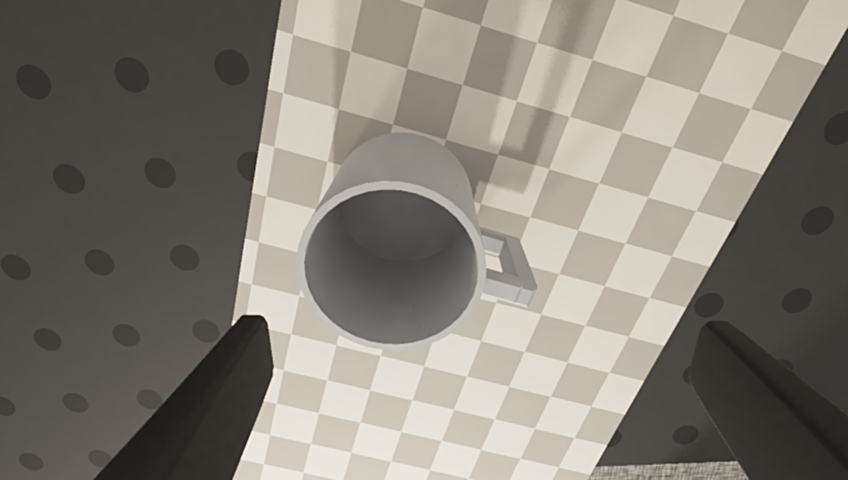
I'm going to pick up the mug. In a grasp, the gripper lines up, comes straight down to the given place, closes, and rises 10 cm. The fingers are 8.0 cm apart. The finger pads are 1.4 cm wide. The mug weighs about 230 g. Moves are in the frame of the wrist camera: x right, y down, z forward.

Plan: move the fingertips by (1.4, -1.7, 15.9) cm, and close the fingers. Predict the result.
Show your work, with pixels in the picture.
Open fingertips: (393, 246) and (553, 248)
Their height above the table: 5.7 cm
Way in: clear.
The fingers overlap it by 3.4 cm from their tips.
Width at the pads: 0.6 cm
Once gripped, the pads press on it about 5° from head-on.
Weight: about 230 g
Center of mass: (409, 229), 3.5 cm horizontally from the middle of where it's gripped
The pads can hold that.
Answer: It's held firmly, and lifts cleanly.
